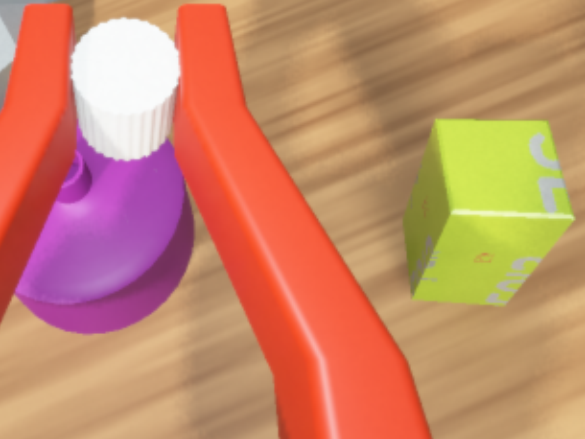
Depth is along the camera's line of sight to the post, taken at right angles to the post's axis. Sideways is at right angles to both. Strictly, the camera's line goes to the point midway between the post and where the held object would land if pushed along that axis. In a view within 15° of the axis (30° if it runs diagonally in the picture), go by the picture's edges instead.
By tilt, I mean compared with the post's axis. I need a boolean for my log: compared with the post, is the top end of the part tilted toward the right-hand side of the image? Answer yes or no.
yes

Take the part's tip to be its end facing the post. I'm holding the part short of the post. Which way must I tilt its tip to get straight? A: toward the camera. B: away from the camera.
A

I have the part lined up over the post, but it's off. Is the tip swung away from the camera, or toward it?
Away from the camera.

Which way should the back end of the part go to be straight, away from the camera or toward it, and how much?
Away from the camera, 11 degrees.

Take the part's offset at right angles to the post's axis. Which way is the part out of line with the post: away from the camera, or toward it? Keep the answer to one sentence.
It is out of line toward the camera.

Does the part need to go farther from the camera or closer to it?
Farther from the camera, by 15 mm.

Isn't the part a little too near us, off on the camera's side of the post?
Yes

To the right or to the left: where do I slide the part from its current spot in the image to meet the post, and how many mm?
To the left, 17 mm
